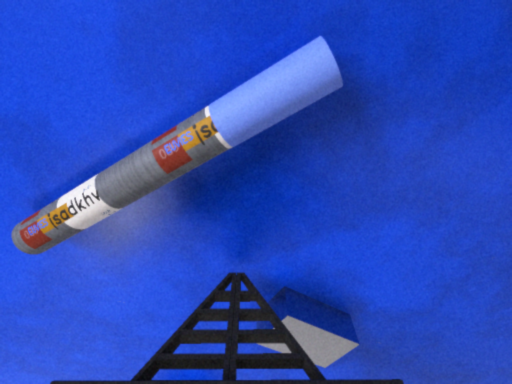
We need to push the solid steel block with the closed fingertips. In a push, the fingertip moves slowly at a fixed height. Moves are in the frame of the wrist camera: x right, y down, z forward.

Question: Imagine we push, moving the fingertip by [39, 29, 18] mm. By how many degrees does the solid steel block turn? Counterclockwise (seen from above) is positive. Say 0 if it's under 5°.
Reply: -34

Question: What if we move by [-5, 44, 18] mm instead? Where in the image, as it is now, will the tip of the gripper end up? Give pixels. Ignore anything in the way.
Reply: [230, 344]
